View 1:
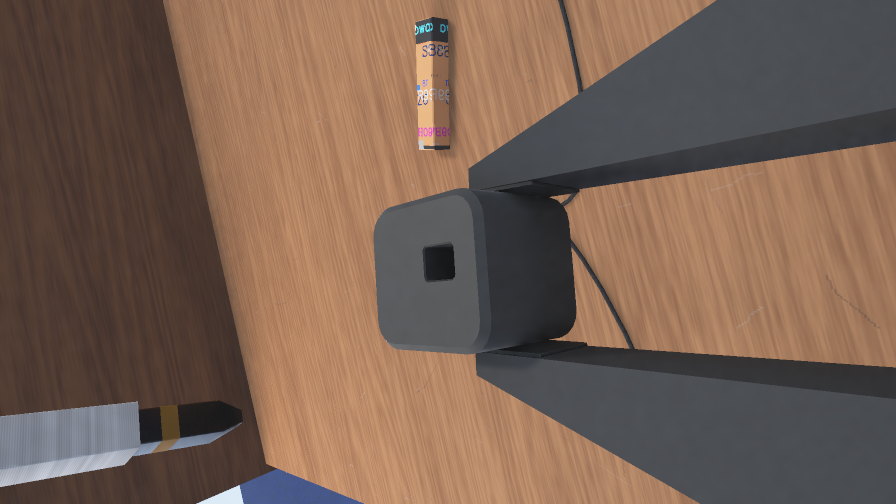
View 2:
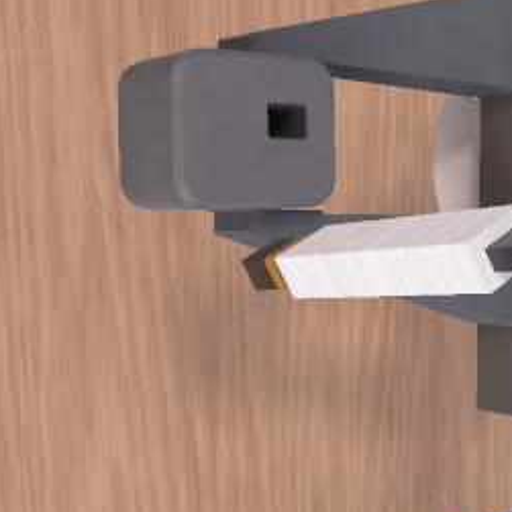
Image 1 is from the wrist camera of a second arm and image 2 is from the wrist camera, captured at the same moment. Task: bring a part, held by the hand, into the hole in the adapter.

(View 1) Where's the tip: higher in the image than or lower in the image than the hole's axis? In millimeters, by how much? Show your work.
Tip at (239, 418), hole at (438, 262)
Gap along the axis ≈ 27.0 mm
Pushed straight in, it lands at (376, 389)
Its miss has a component of 116.9 px toward the bottom of the picture
Scale that way ≈ 5.45 px/mm
Offset = 116.9 / 5.45 = 21.4 mm
=> lower, 21.4 mm

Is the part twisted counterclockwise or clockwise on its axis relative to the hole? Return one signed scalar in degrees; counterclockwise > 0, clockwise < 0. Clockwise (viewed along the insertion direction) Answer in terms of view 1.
+26

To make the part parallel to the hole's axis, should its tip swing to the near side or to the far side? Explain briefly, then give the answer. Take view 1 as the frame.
If it were straight, the part would be seen about 71° from end-on
It's seen about 69° from end-on
Its tail end leans 71 - 69 = 2° to the near side, so its tip points to the far side
=> near side

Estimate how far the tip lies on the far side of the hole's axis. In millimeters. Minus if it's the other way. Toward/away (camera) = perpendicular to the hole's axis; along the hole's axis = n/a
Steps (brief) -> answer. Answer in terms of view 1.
View 1: tip at (239, 418), hole at (438, 262)
View 2: tip at (253, 265), hole at (288, 121)
Let g be the gap along the axis, d the offset away from view 1's camera, and s the offset downward in view 1
s ≈ 21.5 mm
In view 1 it looks 33.3 mm out along the axis: 0.76 g + 0.64 d - 0.1 s = 33.3
In view 2 it looks -7.9 mm out along the axis: 0.5 g - 0.87 d - 0.04 s = -7.9
Solving: g = 26.8 mm, d = 23.5 mm
=> +23.5

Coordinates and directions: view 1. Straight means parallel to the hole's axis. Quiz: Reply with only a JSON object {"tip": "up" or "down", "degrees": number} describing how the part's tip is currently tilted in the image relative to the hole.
{"tip": "down", "degrees": 4}

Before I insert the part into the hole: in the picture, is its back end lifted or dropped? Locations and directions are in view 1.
Lifted

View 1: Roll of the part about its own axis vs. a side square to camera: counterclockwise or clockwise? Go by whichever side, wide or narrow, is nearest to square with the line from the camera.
counterclockwise
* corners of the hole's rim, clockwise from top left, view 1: (423, 247), (452, 242), (454, 278), (425, 281)
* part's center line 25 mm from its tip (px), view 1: (48, 445)
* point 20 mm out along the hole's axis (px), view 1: (334, 264)
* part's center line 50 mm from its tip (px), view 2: (476, 249)
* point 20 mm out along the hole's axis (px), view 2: (349, 114)
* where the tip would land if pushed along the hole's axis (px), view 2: (174, 259)

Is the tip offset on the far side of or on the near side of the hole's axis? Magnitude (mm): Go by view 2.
near side, 21.9 mm

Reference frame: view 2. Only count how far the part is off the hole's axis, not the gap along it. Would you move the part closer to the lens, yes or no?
No
